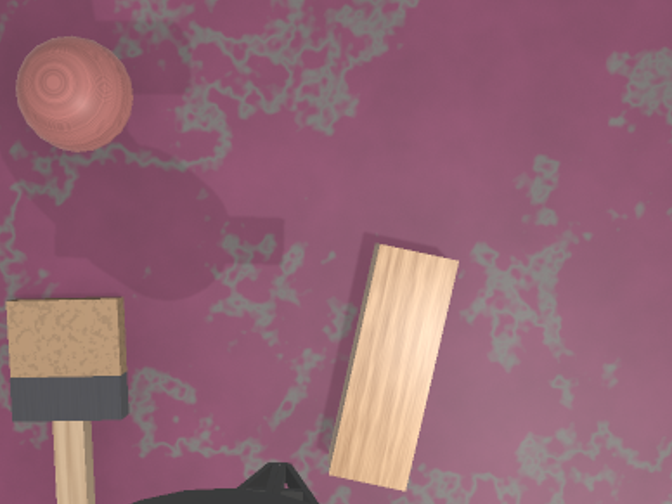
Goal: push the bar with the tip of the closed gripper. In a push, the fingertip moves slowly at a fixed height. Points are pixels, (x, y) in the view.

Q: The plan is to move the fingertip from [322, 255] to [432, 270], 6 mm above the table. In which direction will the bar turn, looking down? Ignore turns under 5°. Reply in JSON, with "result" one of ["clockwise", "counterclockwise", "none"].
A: {"result": "clockwise"}
